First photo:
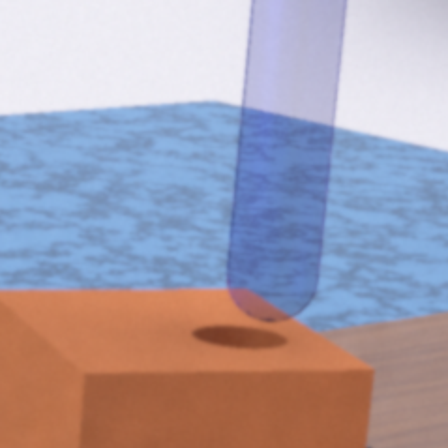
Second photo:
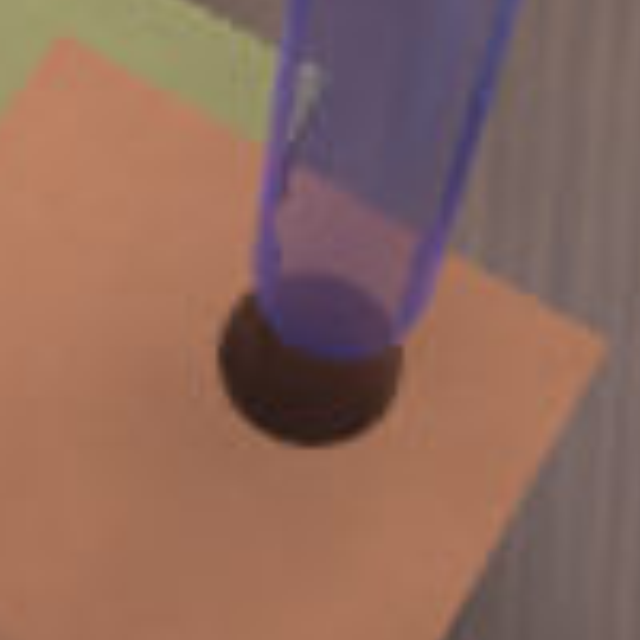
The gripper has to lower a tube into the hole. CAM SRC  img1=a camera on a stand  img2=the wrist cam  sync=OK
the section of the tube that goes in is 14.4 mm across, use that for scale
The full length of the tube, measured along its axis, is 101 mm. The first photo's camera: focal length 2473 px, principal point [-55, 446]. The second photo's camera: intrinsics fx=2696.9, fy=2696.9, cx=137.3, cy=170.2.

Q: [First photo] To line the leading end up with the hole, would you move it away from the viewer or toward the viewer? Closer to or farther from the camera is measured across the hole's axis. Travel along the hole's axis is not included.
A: toward
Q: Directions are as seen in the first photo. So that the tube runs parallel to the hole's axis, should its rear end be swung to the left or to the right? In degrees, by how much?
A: 0°
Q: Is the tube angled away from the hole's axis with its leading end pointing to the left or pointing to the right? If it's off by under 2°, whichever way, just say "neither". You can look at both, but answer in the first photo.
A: neither
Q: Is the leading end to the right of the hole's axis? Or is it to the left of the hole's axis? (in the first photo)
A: right
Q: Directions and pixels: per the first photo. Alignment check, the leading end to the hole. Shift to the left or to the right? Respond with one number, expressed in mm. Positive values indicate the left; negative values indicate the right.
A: 4.2
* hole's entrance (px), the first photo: [239, 337]
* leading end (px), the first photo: [268, 320]
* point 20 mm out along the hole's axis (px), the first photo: [251, 211]
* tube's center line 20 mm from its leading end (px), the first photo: [280, 193]
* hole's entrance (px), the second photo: [310, 358]
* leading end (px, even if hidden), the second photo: [336, 297]
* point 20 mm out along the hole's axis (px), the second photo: [332, 274]
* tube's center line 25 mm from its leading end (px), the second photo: [363, 176]
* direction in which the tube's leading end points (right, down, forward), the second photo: [-0.01, 0.39, 0.92]
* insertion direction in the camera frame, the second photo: [-0.02, 0.37, 0.93]
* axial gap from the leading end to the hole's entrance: 2.5 mm
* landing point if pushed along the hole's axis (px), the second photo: [334, 307]
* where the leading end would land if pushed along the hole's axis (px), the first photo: [266, 336]
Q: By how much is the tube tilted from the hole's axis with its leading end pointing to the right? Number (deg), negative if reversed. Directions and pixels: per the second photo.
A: 1
